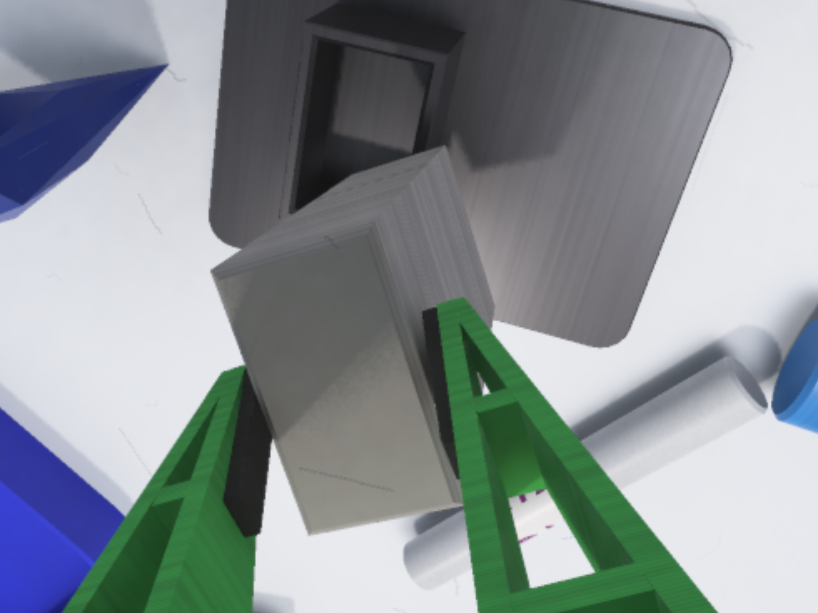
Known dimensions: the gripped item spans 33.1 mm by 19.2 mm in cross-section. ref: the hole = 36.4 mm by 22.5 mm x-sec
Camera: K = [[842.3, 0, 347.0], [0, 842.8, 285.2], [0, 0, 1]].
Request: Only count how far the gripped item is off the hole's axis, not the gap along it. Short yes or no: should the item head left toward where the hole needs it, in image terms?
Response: Yes

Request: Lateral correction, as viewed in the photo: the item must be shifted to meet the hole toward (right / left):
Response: Left

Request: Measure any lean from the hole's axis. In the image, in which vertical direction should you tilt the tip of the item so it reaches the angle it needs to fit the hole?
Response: Up

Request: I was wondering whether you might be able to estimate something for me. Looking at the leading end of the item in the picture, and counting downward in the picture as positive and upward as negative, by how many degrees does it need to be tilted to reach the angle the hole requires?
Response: -11.8°

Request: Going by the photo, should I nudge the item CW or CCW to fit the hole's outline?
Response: Nudge it 31.1° CW.

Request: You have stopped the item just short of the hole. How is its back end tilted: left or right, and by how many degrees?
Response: Right, 3.5°

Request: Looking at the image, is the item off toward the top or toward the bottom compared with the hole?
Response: It's off toward the bottom of the image.
